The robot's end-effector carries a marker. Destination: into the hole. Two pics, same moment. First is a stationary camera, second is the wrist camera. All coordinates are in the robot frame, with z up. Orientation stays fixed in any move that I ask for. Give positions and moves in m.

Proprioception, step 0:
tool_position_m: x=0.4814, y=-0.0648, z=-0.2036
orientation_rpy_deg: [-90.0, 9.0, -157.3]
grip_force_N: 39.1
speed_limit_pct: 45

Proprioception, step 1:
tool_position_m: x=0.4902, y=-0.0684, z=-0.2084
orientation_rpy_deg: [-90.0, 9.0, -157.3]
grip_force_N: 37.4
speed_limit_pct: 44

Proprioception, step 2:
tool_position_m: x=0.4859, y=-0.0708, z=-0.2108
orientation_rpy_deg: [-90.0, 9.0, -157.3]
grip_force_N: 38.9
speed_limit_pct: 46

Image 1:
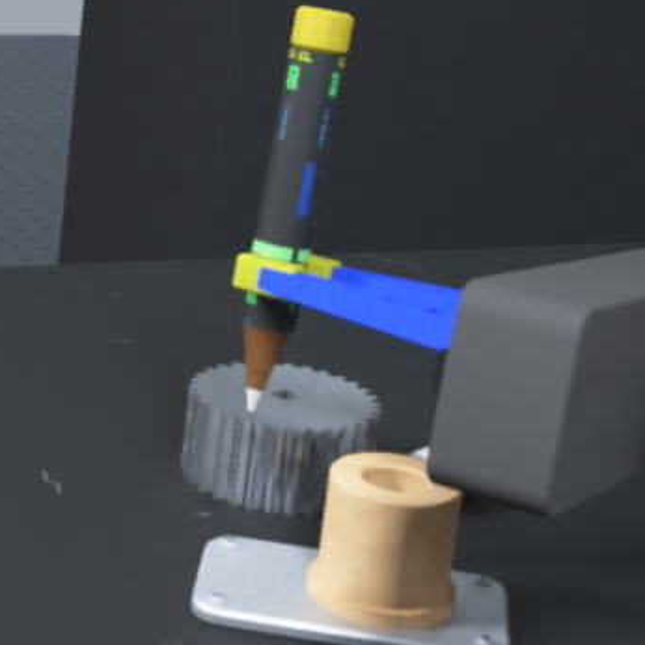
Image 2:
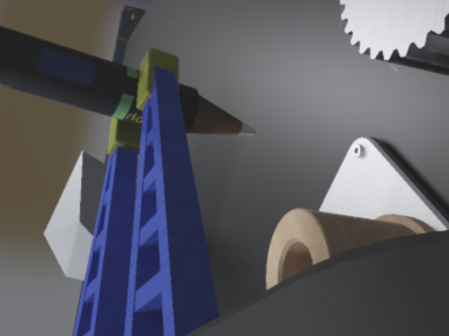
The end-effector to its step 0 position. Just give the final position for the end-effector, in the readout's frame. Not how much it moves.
x=0.4814, y=-0.0648, z=-0.2036
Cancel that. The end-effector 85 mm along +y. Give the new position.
x=0.4859, y=0.0142, z=-0.2108
